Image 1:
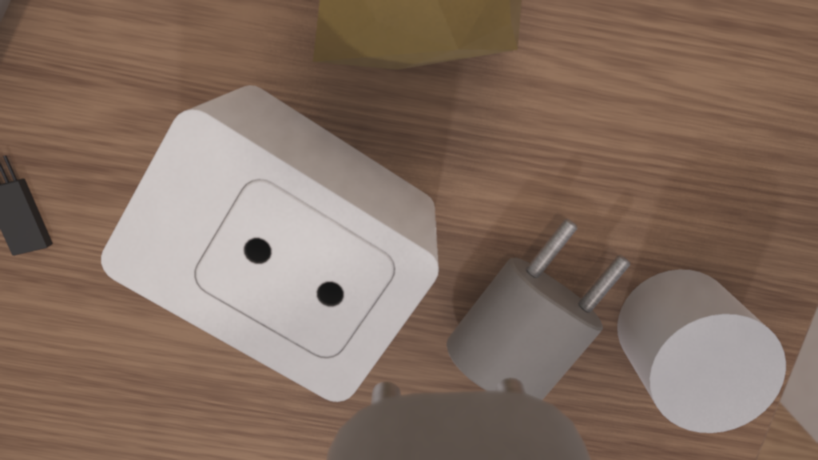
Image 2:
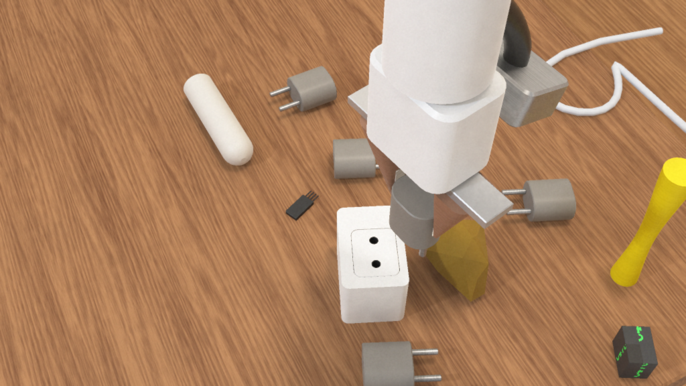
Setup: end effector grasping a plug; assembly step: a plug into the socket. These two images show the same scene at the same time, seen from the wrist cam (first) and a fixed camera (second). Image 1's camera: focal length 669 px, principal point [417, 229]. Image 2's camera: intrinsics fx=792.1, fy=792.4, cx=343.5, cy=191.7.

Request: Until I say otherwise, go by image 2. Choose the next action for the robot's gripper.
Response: Roll the plug 35° clockwise, as seen from its tail end. Shift the plug 23.3 mm left and 23.4 mm to the far side. Then push it straight in.
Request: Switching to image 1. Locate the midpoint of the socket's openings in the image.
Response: [294, 272]
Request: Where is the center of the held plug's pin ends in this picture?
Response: [448, 390]
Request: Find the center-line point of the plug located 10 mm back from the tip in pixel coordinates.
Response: [451, 429]
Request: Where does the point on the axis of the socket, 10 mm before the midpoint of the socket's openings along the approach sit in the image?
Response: [285, 290]
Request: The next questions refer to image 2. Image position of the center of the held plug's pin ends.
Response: [412, 243]
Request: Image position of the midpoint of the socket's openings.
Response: [374, 252]
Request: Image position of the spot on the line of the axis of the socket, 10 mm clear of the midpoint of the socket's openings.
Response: [375, 244]
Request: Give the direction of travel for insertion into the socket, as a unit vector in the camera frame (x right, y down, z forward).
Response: [-0.01, 0.60, 0.80]
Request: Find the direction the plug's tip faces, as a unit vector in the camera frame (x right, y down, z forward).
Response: [0.00, 0.58, 0.82]
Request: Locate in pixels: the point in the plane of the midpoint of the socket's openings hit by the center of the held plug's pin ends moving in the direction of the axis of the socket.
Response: [406, 285]
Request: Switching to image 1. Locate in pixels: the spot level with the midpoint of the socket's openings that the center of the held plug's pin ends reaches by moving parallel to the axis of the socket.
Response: [440, 270]
